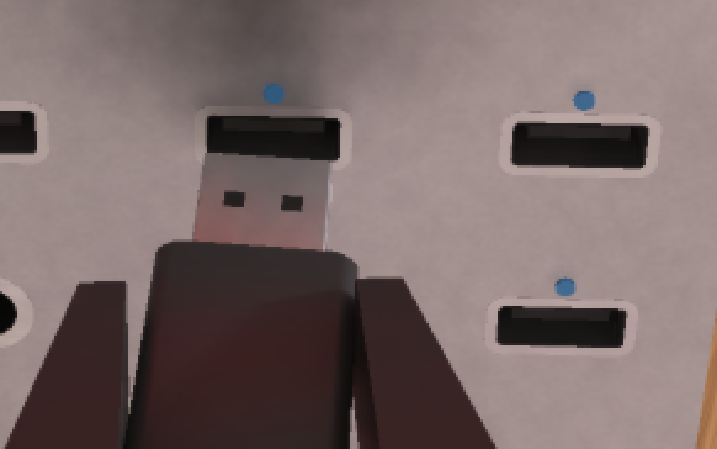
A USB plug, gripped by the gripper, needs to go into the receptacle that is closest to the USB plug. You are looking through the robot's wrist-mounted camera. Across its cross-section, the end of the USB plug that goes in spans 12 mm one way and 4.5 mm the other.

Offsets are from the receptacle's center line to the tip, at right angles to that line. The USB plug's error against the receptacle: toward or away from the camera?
Away

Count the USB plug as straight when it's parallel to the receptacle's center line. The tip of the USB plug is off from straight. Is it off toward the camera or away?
toward

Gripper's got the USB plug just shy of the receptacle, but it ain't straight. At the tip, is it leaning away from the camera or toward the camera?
Toward

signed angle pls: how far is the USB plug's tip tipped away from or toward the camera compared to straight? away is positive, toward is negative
-7°

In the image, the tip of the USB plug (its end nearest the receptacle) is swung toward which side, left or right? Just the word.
right

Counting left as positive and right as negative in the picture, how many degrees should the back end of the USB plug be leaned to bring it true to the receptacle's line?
-4°
